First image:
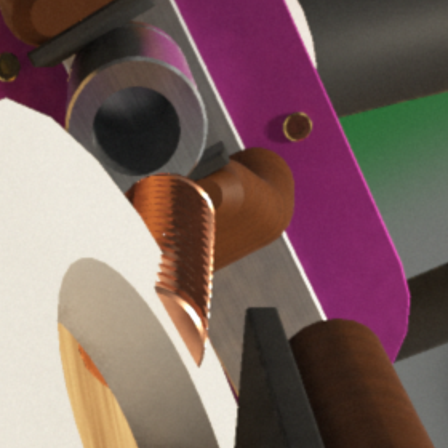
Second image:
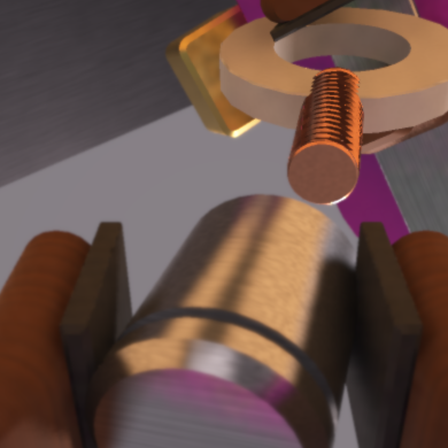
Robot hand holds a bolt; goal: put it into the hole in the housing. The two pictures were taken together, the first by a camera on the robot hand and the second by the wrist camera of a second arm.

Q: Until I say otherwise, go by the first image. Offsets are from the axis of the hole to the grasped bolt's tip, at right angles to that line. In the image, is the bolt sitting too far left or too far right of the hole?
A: Right
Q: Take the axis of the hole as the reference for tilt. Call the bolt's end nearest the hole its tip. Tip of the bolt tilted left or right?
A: Right
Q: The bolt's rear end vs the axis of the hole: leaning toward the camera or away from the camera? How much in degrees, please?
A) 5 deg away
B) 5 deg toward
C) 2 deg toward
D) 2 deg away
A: C
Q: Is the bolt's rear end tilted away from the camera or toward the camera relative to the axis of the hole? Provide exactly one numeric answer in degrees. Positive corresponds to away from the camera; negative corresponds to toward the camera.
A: -2
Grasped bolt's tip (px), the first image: (165, 220)
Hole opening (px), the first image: (136, 132)
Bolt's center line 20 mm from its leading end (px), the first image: (148, 311)
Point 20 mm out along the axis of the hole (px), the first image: (144, 186)
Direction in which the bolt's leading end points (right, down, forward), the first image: [0.12, -0.56, 0.82]
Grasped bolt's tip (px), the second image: (322, 174)
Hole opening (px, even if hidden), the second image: (270, 277)
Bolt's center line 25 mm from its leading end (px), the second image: (334, 97)
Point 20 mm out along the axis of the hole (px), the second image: (305, 194)
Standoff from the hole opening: 29.7 mm
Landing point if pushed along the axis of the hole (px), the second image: (277, 290)
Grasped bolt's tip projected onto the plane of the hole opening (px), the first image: (148, 132)
